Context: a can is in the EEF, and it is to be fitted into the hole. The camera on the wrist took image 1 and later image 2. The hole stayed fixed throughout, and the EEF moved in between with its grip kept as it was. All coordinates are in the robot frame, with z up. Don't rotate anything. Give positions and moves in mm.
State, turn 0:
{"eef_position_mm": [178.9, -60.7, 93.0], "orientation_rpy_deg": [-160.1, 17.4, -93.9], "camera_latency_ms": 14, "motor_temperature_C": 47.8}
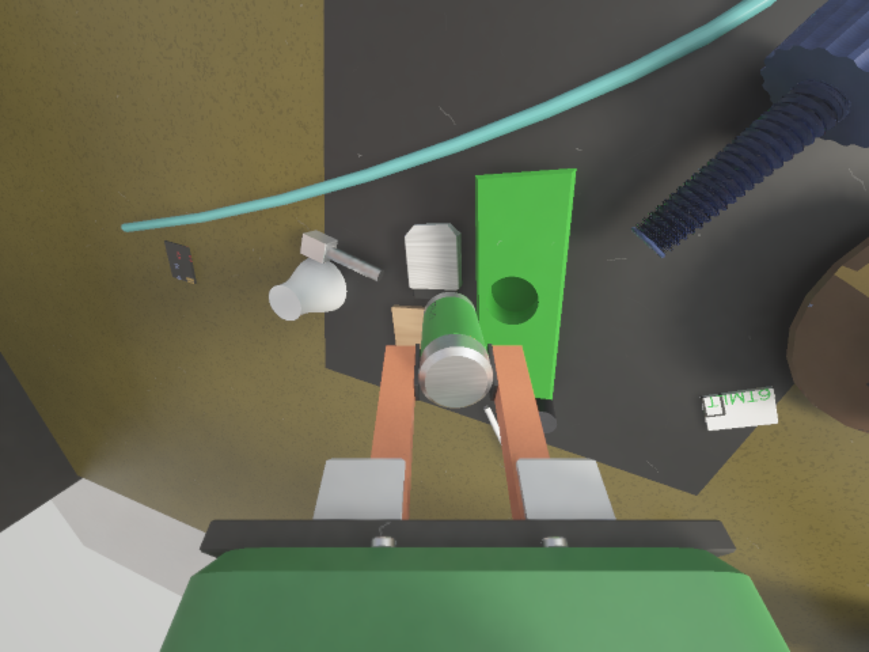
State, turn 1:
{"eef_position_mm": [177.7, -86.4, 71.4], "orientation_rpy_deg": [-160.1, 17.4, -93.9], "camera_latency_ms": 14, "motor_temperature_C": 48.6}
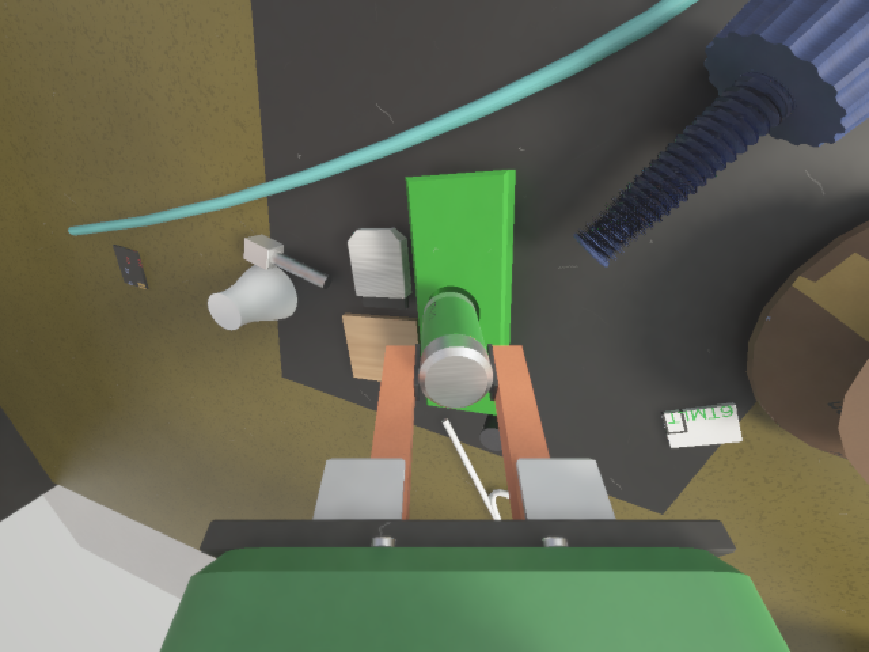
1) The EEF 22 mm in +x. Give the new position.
[199.7, -86.4, 71.4]
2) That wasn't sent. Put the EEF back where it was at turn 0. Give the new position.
[178.9, -60.7, 93.0]
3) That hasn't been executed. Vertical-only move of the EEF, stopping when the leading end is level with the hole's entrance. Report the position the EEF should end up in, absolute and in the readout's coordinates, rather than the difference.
[177.7, -86.4, 65.3]
